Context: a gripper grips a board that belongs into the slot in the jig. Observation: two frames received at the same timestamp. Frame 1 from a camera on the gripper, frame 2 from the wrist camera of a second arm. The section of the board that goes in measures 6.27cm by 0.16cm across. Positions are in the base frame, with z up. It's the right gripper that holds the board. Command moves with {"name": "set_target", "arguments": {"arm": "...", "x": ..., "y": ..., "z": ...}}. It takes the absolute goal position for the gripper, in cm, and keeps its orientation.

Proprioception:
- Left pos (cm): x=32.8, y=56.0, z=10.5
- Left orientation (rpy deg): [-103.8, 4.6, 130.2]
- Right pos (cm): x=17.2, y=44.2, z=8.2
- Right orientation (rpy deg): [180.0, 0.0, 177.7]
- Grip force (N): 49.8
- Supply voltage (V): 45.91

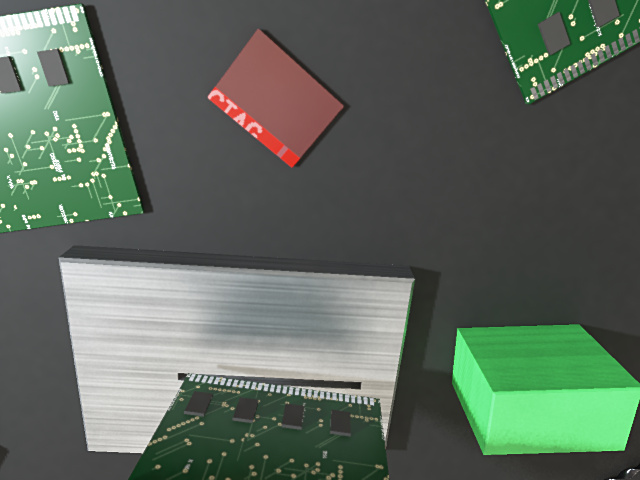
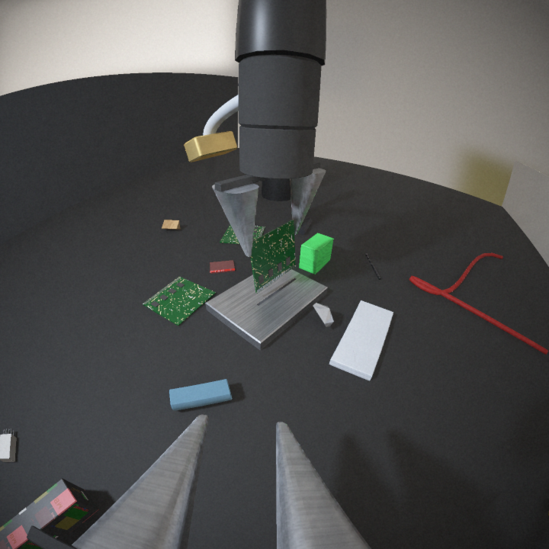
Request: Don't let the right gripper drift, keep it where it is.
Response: {"name": "set_target", "arguments": {"arm": "right", "x": 17.2, "y": 44.2, "z": 8.2}}
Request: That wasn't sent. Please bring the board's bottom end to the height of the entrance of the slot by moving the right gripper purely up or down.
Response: {"name": "set_target", "arguments": {"arm": "right", "x": 17.2, "y": 44.2, "z": 7.2}}
